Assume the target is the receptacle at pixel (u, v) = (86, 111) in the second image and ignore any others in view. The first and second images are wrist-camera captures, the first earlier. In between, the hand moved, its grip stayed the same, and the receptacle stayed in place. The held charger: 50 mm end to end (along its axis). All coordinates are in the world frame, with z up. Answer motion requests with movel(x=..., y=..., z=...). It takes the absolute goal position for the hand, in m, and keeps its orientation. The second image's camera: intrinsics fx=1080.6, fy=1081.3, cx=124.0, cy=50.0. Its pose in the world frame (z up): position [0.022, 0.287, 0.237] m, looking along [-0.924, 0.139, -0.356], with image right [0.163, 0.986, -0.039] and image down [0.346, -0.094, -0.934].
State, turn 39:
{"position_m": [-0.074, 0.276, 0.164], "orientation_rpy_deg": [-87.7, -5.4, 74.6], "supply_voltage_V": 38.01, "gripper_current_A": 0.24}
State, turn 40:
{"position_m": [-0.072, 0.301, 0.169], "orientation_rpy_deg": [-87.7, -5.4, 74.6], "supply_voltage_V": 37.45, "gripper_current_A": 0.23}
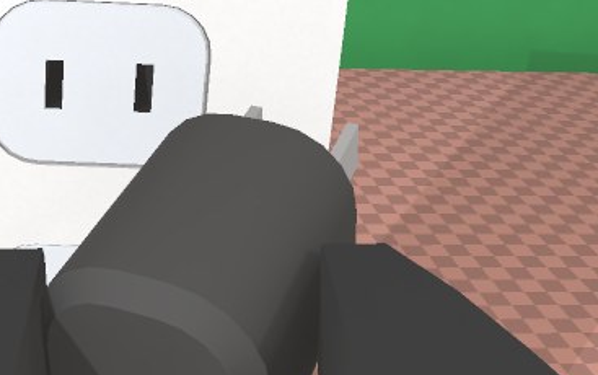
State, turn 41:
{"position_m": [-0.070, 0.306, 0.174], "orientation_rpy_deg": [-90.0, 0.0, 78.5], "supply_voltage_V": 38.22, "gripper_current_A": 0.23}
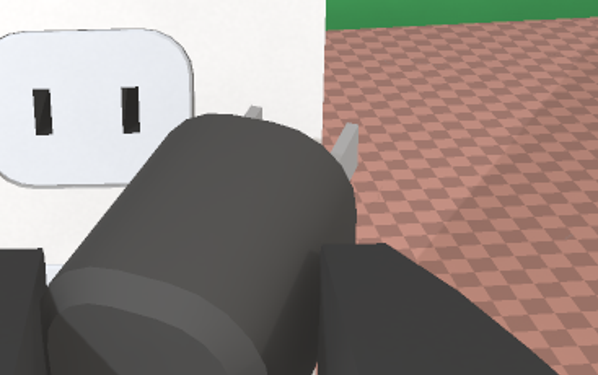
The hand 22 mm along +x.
movel(x=-0.048, y=0.306, z=0.174)
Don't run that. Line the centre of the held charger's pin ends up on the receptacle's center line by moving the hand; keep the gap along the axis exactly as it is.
movel(x=-0.076, y=0.277, z=0.171)
